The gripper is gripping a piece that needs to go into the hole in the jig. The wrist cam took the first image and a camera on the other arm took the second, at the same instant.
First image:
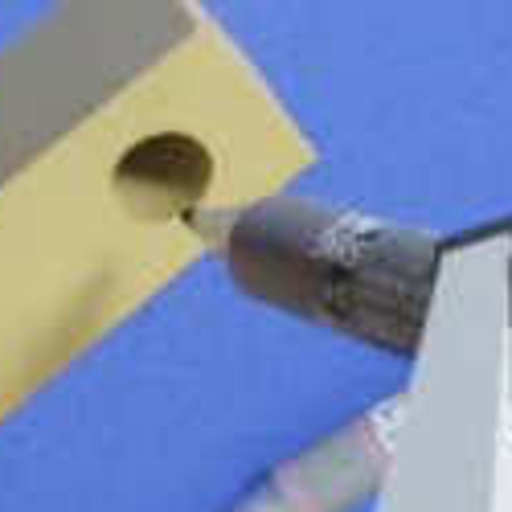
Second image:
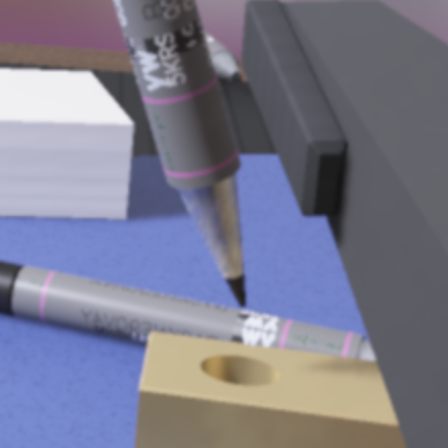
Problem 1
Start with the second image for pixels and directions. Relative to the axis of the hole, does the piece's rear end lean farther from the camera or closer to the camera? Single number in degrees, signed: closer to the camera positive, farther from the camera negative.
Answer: 10
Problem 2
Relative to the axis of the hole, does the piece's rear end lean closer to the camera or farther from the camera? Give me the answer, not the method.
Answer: closer
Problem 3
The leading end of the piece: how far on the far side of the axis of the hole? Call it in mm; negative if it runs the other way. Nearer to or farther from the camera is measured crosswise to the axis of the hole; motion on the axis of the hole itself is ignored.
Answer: -1
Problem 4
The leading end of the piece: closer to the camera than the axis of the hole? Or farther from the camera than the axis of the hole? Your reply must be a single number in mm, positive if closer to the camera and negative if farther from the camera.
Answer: 1
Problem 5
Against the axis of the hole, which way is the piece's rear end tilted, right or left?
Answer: left
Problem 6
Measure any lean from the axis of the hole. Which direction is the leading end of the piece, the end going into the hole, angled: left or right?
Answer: right
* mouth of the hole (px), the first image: (162, 177)
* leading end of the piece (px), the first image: (183, 215)
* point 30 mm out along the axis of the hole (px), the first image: (231, 310)
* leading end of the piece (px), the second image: (243, 305)
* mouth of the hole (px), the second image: (239, 370)
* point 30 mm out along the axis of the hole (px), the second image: (257, 189)
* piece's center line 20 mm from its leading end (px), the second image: (210, 192)
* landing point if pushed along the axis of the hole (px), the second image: (236, 372)
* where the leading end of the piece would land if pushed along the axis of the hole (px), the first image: (159, 169)
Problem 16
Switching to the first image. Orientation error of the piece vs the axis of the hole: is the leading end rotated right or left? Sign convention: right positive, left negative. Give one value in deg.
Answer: -17
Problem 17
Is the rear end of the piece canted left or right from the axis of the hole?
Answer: right
